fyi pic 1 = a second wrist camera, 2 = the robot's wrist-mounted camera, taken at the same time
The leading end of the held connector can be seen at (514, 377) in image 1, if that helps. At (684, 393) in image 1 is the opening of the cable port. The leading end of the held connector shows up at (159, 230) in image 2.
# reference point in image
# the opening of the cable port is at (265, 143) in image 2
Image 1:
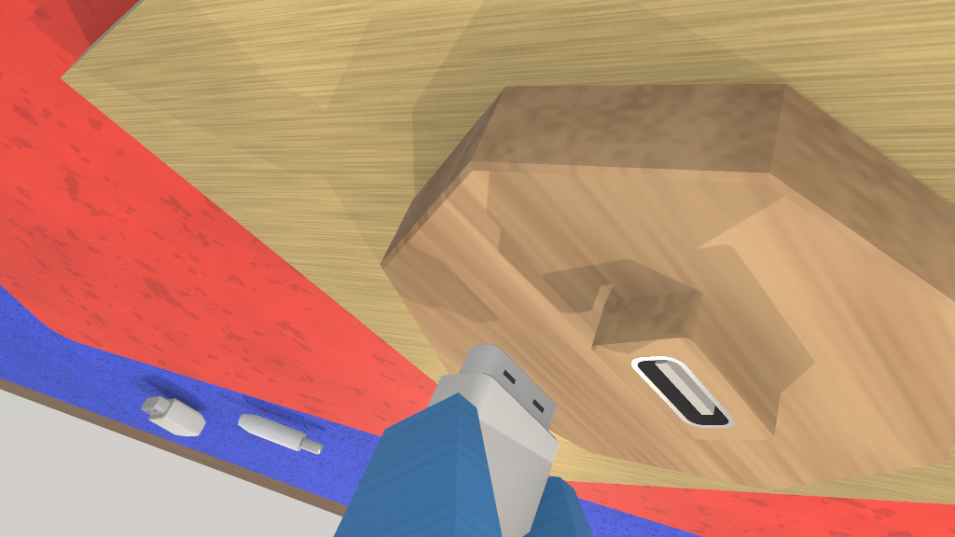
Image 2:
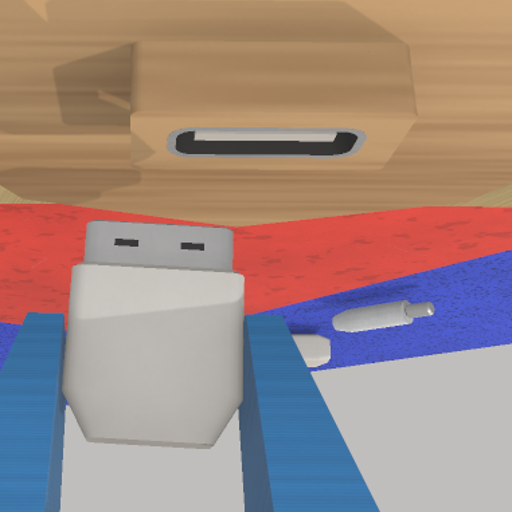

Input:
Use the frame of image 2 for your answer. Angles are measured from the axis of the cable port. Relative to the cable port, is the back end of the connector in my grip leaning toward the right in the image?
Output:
No

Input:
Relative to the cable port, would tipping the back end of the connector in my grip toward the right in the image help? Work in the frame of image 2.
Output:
Yes

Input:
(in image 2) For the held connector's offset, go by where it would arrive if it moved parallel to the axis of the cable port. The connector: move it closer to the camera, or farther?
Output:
Closer

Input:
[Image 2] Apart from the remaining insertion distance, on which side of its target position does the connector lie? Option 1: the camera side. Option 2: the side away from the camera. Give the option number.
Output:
2

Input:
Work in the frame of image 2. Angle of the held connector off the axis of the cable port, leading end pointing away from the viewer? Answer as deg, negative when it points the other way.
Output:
1

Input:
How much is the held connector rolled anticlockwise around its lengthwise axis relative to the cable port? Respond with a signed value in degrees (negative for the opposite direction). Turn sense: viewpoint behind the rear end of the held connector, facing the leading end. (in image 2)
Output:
-1

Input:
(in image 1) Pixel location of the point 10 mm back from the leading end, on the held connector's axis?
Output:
(496, 423)

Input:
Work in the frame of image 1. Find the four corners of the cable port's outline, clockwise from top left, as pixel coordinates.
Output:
(632, 361), (674, 358), (733, 425), (692, 425)

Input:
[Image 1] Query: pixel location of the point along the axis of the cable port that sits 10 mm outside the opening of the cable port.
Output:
(672, 445)

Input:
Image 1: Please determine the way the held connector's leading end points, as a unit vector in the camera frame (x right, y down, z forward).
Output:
[0.36, -0.76, 0.54]

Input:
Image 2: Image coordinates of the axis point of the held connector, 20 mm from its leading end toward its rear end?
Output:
(153, 363)

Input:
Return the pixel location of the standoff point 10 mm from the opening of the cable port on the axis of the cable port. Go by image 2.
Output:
(269, 219)

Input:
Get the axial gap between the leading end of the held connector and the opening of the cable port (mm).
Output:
2.9 mm

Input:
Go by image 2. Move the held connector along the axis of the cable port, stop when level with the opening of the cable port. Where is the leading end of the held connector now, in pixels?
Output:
(159, 212)

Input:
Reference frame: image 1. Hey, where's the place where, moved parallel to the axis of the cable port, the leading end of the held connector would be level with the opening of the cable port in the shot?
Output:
(518, 365)
